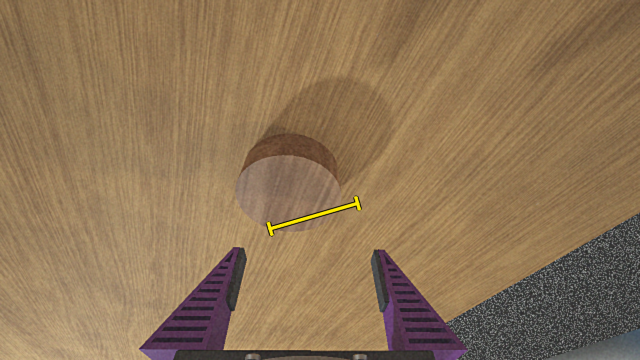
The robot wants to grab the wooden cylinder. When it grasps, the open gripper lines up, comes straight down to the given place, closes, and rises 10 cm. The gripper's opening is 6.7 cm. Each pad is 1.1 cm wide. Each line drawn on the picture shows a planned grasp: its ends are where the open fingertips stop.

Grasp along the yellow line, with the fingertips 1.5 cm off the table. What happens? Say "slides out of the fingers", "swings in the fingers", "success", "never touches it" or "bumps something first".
slides out of the fingers

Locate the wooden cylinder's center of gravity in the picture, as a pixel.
[290, 186]
